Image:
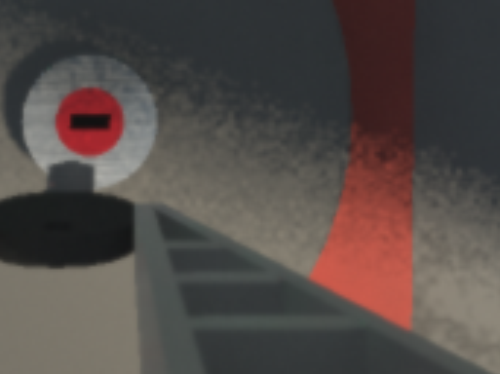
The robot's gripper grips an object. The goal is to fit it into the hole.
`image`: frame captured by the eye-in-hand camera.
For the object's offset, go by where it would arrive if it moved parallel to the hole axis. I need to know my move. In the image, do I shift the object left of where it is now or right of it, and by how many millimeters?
Right of it, 2 mm

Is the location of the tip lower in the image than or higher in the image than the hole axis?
Lower
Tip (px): [71, 169]
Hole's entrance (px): [89, 121]
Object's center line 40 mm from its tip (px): [57, 249]
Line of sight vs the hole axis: 11°
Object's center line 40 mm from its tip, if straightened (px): [57, 249]
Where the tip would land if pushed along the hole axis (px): [77, 132]
